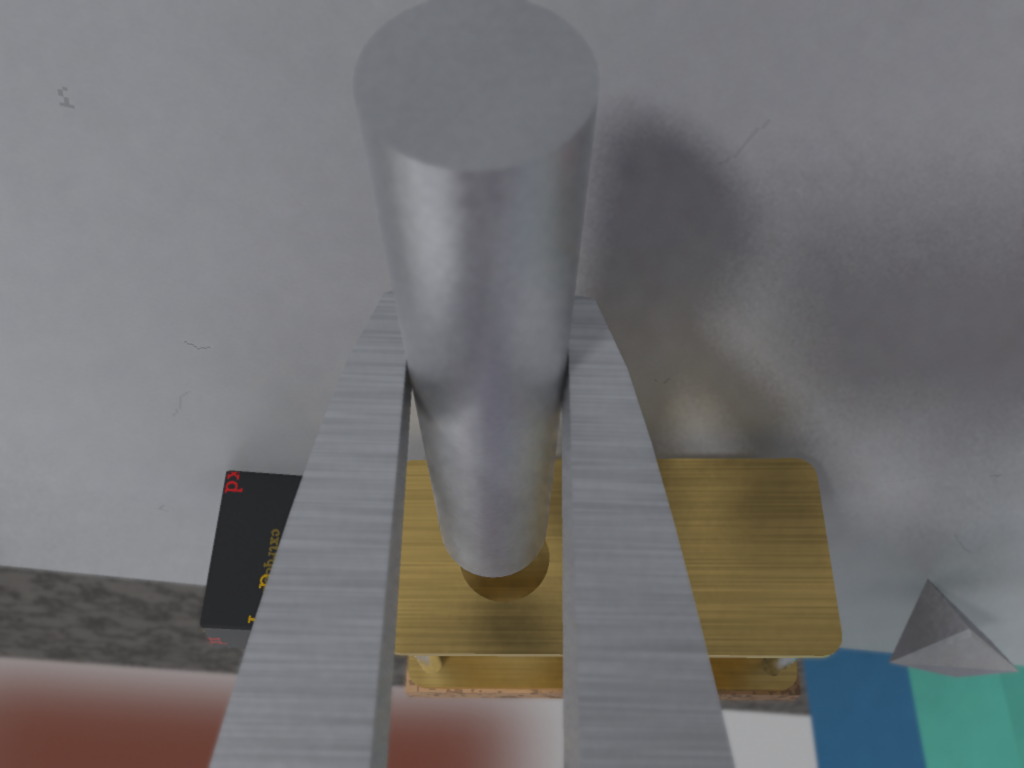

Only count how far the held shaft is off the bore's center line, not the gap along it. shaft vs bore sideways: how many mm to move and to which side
1 mm, right
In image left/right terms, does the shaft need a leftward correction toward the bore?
No
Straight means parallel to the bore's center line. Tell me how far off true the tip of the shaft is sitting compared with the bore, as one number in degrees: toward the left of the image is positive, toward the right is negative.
3°
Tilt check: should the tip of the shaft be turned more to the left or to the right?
right
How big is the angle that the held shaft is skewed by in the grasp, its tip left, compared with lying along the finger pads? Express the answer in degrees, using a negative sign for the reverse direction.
-2
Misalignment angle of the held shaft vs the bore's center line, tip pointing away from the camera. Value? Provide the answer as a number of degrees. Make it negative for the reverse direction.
1
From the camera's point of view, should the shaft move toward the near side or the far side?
Toward the far side.
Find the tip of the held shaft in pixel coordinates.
[493, 525]
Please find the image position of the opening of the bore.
[504, 557]
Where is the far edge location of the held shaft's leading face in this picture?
[485, 476]
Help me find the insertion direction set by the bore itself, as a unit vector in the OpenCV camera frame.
[0.05, 0.47, 0.88]
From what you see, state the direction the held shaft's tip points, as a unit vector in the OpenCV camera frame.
[0.00, 0.47, 0.88]
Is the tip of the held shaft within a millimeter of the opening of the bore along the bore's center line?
No
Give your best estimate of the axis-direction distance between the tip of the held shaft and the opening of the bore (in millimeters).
33 mm
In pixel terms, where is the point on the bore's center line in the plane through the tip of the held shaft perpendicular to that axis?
[494, 499]
